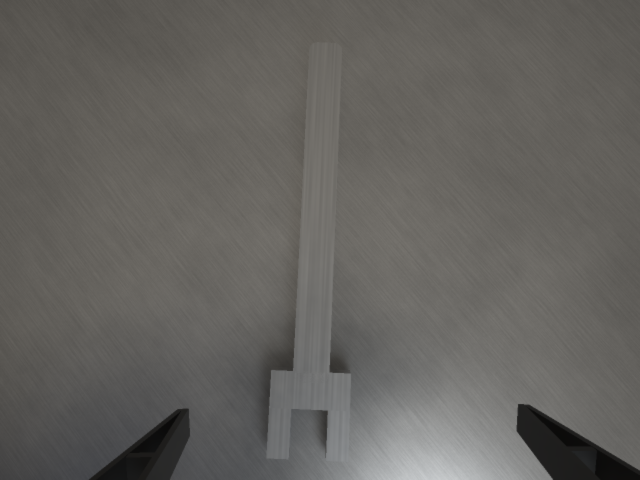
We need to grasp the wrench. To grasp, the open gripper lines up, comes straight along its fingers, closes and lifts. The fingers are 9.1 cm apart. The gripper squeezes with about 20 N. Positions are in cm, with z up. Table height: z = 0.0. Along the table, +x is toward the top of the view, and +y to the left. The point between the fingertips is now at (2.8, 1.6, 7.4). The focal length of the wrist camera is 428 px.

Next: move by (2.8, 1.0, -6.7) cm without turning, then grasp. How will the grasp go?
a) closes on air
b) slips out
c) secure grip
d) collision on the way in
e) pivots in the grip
c

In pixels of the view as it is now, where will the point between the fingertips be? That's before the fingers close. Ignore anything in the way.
(317, 309)

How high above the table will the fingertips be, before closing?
0.7 cm
